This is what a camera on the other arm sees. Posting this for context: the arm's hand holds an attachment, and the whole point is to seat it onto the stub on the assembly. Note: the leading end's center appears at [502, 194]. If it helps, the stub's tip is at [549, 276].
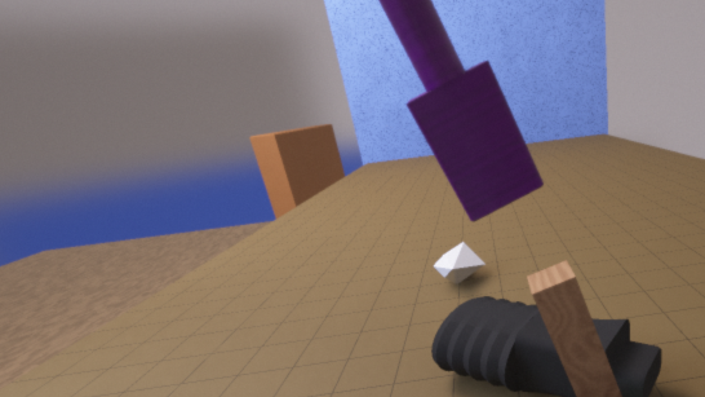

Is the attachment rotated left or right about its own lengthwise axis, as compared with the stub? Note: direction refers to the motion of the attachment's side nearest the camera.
right
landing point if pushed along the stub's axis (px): [550, 307]
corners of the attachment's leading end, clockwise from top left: [466, 202], [529, 169], [545, 185], [471, 223]
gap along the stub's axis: 30 mm
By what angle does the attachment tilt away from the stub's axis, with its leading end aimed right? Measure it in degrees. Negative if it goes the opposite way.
3
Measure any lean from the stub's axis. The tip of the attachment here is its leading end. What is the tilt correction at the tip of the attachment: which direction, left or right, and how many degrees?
Left, 3°
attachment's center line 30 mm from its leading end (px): [431, 53]
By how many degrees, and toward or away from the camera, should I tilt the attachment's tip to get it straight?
4 degrees, toward the camera.
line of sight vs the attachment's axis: 74°
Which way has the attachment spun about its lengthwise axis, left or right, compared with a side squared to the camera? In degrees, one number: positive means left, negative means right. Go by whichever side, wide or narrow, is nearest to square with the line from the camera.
-1
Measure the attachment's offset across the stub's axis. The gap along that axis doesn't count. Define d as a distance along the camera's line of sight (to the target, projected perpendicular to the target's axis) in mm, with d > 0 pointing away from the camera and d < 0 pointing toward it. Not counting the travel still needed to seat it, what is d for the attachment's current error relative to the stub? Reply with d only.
-17
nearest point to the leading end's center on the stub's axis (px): [508, 176]
